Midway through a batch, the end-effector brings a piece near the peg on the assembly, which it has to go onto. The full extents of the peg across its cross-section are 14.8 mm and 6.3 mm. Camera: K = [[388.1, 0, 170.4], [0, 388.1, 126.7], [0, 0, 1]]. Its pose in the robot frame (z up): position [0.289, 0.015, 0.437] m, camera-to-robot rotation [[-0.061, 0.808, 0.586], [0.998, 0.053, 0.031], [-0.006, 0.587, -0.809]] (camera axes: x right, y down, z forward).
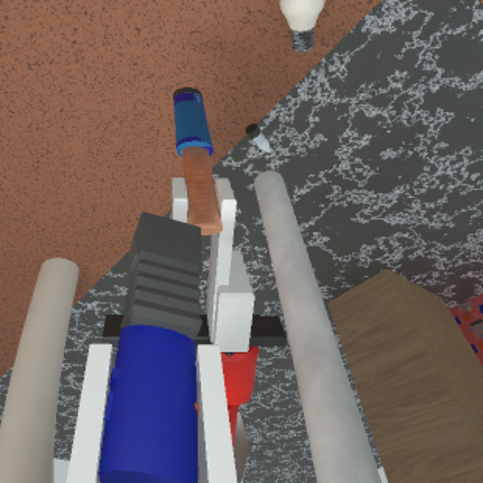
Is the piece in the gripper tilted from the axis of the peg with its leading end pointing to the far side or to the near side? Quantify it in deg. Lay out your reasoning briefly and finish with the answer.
If it were straight, the piece would be seen about 44° from end-on
It's seen about 44° from end-on
Its rear end leans 44 - 44 = 0°
So: 0 deg

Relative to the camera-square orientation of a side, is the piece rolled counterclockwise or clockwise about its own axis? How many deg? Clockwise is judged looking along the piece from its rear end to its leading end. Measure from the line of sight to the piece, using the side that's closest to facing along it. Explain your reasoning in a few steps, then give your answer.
Across its leading end, its midline runs from [136, 225] to [195, 240]
Square to the camera, that would run from [135, 230] to [196, 235]
So it's rolled about 14° clockwise
So: clockwise, 14 deg

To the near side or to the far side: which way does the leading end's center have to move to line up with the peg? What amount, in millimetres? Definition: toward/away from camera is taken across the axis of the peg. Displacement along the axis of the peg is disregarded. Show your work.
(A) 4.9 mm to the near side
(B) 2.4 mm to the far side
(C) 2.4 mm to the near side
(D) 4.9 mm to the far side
Leading end at [166, 233], peg at [205, 229]
Gap along the axis ≈ 3.3 mm
Pushed straight on, it lands at [166, 227]
Its miss has a component of 4.4 px to the near side
Scale that way ≈ 1.81 px/mm
Offset = 4.4 / 1.81 = 2.4 mm
So: B

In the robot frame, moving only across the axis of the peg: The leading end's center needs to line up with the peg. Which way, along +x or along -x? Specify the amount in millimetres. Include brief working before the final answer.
Move right ≈ 16.1 mm, along [-0.13, 0.99, -0.03]
Move to the far side ≈ 2.4 mm, along [0.98, 0.13, 0.12]
x: 16.1 × -0.13 + 2.4 × 0.98 = 0.3 mm
So: +x, 0.3 mm

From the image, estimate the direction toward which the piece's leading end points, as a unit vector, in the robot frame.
[0.12, 0.04, -0.99]

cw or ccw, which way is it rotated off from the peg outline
cw

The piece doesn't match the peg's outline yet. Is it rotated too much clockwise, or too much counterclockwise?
It's rotated too much clockwise.

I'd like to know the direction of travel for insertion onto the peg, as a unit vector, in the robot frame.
[0.13, -0.02, -0.99]

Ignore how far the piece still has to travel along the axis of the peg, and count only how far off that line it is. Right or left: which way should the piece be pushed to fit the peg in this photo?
It should be pushed to the right.

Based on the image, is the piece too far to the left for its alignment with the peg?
Yes

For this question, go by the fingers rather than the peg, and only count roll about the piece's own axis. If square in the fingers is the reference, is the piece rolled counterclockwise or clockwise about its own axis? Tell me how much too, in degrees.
clockwise, 15 deg

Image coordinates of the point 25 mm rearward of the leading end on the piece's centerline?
[162, 284]

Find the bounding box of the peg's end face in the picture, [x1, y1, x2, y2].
[188, 223, 222, 234]

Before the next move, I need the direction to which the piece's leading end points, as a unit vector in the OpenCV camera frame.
[0.04, -0.48, 0.88]

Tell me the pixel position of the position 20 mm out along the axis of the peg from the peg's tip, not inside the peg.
[210, 267]
